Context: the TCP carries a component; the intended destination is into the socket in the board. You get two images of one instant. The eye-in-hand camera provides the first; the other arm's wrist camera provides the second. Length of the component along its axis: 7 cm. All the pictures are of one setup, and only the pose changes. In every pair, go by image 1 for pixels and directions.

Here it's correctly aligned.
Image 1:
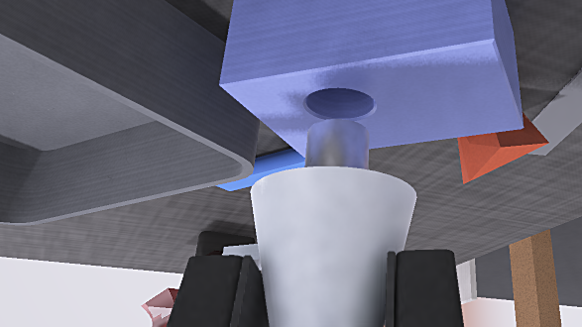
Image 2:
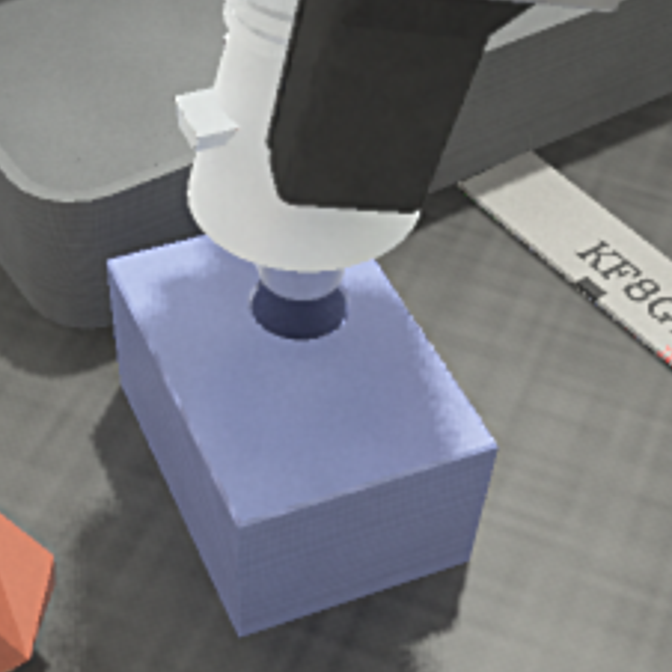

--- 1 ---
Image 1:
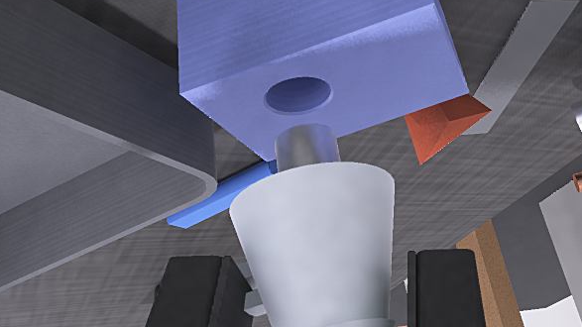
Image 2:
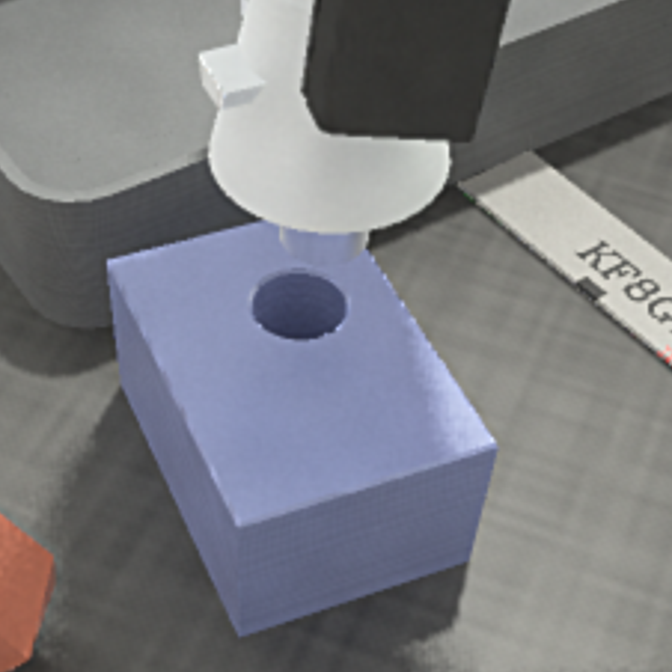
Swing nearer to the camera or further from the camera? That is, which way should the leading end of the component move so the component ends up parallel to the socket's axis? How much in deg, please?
0 degrees

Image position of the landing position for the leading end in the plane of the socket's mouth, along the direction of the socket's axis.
[297, 89]

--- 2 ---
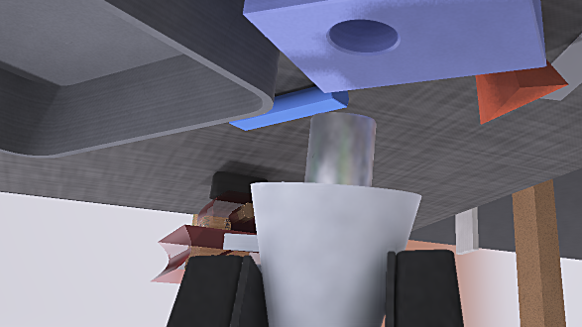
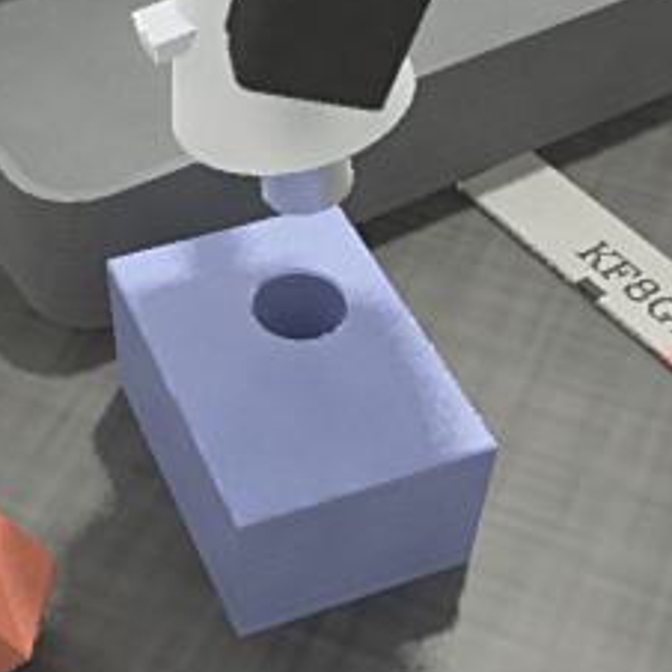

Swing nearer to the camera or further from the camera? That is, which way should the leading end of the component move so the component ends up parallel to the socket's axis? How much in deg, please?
Further, 11 degrees

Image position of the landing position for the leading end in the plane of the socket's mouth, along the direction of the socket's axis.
[349, 36]

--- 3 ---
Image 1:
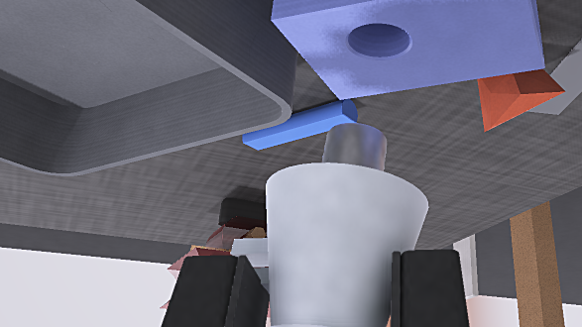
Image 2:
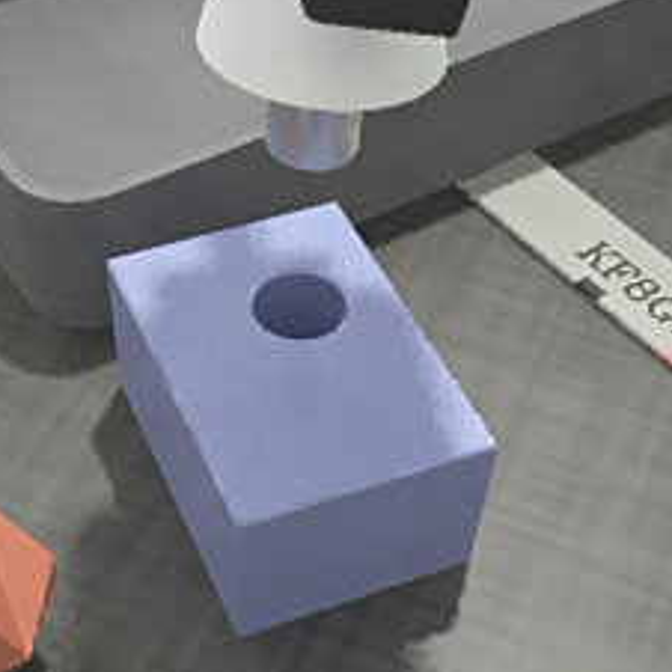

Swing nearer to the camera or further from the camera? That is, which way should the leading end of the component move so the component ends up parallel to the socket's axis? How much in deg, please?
Nearer, 4 degrees

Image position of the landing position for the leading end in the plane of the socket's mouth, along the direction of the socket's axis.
[361, 40]

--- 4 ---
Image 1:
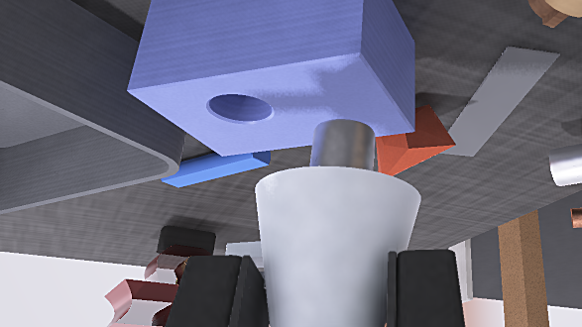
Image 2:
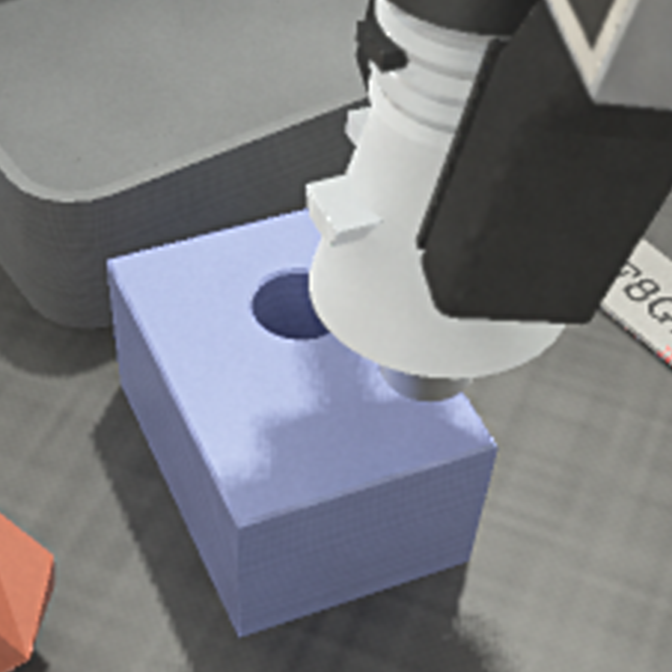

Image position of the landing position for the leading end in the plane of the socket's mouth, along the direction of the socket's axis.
[348, 81]
